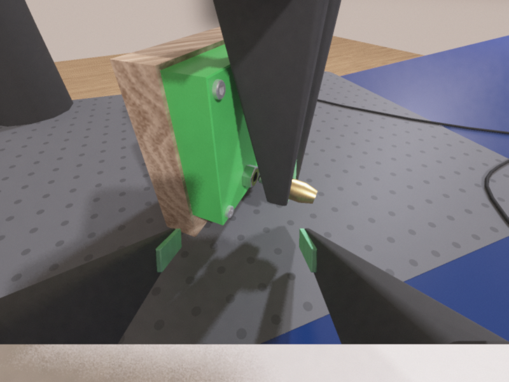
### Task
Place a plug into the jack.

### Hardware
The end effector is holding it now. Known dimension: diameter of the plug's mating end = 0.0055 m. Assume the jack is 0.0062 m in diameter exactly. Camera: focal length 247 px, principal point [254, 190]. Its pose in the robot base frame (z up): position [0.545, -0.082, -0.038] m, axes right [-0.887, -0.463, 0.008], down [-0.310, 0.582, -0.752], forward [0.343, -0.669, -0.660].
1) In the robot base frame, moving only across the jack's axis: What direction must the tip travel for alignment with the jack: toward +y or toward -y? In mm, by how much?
0.7 mm +y
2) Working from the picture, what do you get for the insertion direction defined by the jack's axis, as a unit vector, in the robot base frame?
[1.00, 0.08, 0.00]
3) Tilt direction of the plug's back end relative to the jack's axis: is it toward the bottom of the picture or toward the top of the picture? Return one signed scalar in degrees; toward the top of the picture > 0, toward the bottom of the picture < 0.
-4
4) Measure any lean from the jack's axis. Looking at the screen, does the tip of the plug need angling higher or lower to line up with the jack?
Lower
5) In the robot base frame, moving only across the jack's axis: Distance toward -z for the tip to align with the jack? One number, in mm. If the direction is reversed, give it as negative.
-0.1
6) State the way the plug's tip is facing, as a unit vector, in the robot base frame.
[0.99, 0.08, 0.10]
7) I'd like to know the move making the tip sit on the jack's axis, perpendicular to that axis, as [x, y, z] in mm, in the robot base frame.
[-0.1, 0.7, 0.1]
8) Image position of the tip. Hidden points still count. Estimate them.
[259, 177]
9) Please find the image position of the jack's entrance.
[255, 177]
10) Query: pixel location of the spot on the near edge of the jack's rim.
[253, 176]
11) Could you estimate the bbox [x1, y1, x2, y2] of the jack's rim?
[253, 171, 257, 182]
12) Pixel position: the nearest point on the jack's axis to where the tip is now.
[258, 178]
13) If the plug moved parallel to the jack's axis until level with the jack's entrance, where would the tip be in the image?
[255, 176]
